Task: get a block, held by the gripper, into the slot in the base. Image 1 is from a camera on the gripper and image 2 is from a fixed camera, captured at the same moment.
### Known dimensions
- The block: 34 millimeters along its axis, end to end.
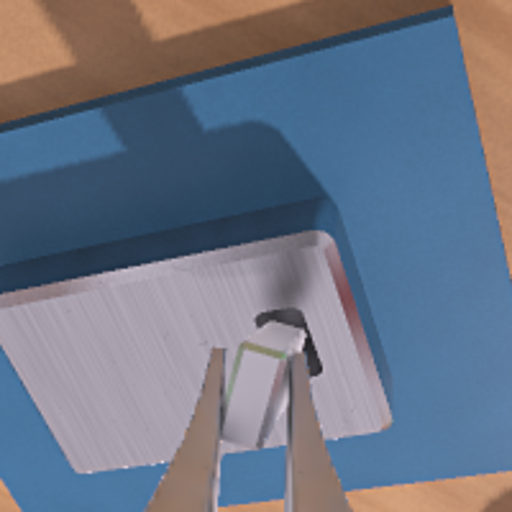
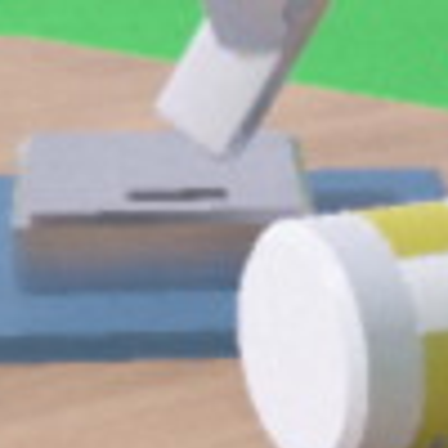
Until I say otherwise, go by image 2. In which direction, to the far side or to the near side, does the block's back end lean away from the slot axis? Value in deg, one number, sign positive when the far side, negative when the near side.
-10

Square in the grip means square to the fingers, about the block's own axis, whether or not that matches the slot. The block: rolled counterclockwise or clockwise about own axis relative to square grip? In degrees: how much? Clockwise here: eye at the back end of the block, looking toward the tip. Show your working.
Across its tip, its midline runs from (164,112) to (225,160)
Square in the fingers, that would run from (161,113) to (228,159)
So it's rolled about 13° clockwise
Final answer: 13° clockwise

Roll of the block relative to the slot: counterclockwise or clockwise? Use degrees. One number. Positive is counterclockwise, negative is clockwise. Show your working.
Across its tip, its midline runs from (164,112) to (225,160)
Matched to the slot, that would run from (160,116) to (229,156)
So it's rolled about 29° clockwise
Final answer: -29

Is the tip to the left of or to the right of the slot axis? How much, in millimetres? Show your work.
Tip at (195,136), slot at (177,195)
Gap along the axis ≈ 8.9 mm
Pushed straight in, it lands at (198,194)
Its miss has a component of 20.7 px right
Scale that way ≈ 6.5 px/mm
Offset = 20.7 / 6.5 = 3.2 mm
Final answer: 3.2 mm right
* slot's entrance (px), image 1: (289,345)
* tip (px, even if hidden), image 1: (276,364)
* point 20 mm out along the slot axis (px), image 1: (277,423)
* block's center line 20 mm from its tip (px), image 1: (262,381)
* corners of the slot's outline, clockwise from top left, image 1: (251,314), (300,305), (325,374), (279,382)
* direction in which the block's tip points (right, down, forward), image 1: [0.14, -0.09, 0.99]
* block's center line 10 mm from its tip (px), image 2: (226,83)
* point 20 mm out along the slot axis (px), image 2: (170,64)
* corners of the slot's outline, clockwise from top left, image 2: (125,190), (228,188), (230,199), (125,201)
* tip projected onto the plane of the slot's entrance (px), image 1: (282,331)

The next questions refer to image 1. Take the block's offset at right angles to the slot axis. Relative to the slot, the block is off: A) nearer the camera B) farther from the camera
A

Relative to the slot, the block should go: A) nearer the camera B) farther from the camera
B
